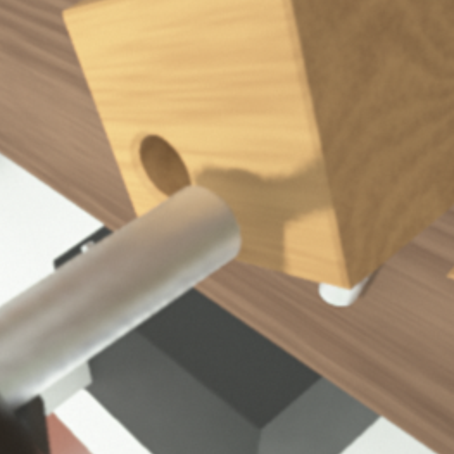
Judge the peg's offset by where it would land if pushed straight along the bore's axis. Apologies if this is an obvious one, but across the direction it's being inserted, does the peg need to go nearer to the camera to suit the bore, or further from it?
further

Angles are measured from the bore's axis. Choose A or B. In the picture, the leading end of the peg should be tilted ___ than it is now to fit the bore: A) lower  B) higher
B

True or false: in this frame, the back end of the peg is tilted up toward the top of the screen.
True

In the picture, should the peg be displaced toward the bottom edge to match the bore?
No

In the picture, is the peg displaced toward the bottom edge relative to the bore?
Yes

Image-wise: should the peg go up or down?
Up
